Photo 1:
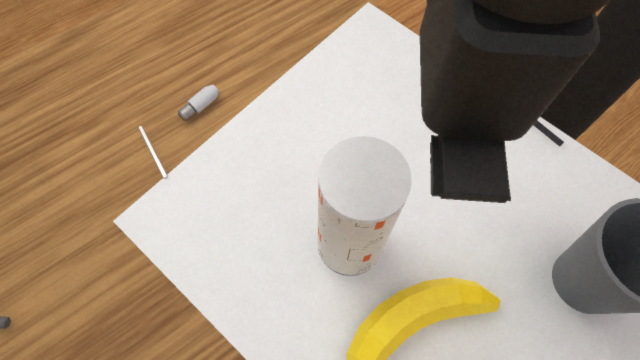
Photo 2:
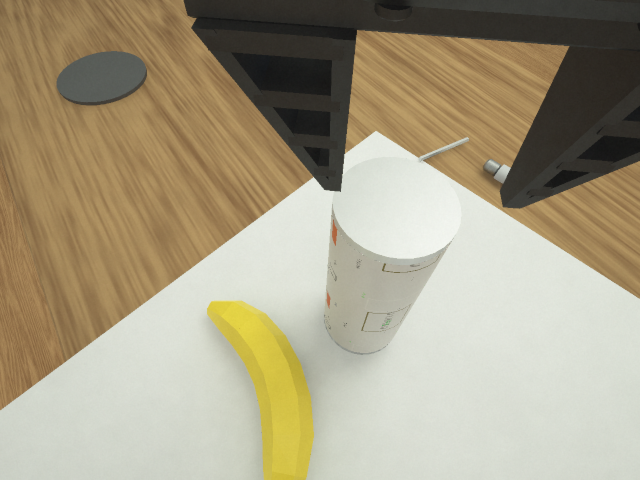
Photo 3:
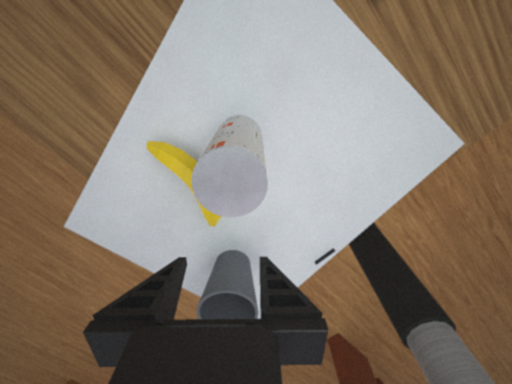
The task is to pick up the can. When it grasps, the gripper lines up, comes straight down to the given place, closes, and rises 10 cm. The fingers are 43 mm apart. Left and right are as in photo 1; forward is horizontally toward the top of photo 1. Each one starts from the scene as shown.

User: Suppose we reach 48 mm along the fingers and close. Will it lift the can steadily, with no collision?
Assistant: No.

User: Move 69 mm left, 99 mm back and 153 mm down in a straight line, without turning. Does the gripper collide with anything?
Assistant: Yes

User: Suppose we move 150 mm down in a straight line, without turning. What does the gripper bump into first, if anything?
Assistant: The can
